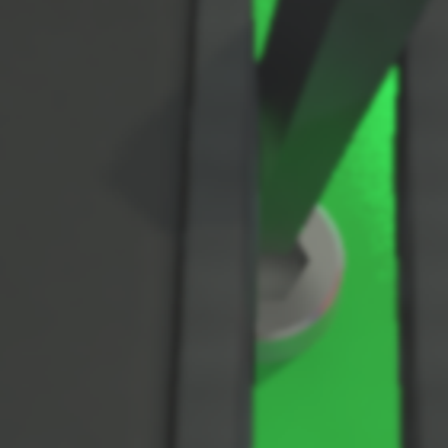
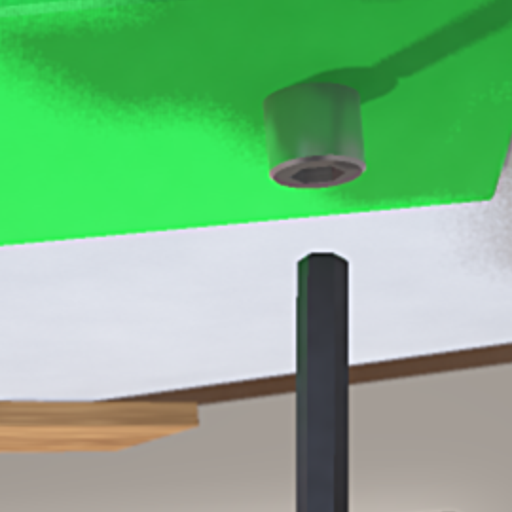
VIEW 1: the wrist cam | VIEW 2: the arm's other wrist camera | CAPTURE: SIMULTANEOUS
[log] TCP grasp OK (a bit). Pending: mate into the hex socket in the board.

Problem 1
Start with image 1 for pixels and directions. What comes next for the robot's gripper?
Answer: Swing the bit's rear end 5° left and 5° up in the image, pivoting on its tip. Shift the bit 0.6 mm down in the image. Then guide it straight in.
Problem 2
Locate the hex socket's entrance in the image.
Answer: [262, 259]
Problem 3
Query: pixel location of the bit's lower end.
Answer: [264, 213]
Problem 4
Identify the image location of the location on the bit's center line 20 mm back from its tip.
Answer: [293, 143]
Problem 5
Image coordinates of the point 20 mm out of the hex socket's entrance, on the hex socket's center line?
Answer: [255, 168]
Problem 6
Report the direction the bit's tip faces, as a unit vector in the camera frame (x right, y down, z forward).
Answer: [-0.10, 0.19, 0.98]
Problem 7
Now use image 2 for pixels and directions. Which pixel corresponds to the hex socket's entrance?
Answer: [317, 175]
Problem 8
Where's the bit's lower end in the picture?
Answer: [322, 259]
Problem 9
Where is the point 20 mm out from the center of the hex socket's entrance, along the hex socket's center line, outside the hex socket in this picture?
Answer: [335, 369]
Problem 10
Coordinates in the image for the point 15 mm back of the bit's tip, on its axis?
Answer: [322, 402]
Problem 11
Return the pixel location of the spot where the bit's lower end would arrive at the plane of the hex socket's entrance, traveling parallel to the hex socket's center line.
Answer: [315, 177]
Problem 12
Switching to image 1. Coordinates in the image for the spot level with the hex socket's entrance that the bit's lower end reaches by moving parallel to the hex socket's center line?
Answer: [267, 248]
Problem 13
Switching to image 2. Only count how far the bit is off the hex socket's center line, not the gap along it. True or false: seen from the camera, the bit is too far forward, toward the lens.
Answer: False
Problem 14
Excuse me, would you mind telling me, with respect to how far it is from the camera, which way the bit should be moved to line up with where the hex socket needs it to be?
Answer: Nearer the camera
